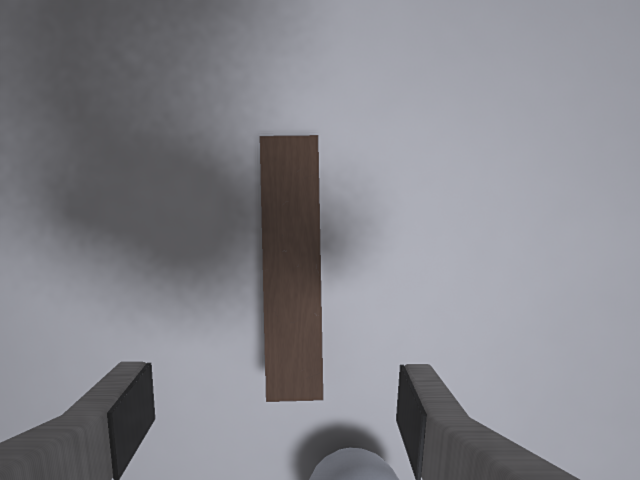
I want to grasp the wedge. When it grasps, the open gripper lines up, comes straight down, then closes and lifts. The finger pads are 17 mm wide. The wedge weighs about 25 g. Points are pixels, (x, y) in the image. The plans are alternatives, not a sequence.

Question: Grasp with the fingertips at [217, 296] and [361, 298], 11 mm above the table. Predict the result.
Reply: It's held firmly, and lifts cleanly.

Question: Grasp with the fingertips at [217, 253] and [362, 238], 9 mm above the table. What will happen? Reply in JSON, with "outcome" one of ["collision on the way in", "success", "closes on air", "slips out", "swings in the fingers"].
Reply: {"outcome": "success"}

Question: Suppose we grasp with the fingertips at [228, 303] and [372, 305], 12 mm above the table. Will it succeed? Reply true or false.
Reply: true

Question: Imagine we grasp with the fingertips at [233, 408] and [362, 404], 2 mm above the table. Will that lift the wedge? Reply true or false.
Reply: false

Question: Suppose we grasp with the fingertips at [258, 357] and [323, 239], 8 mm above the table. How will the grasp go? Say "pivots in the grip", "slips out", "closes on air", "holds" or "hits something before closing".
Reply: hits something before closing

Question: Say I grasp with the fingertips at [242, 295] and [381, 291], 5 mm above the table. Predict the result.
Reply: It's held firmly, and lifts cleanly.

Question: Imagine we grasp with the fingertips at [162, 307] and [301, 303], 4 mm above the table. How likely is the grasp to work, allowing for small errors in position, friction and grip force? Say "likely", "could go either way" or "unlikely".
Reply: unlikely

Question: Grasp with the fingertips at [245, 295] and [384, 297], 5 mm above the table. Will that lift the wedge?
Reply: Yes

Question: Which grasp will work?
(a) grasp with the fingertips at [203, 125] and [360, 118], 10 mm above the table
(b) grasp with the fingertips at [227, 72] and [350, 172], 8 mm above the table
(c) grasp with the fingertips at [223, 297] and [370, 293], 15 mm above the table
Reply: (c)
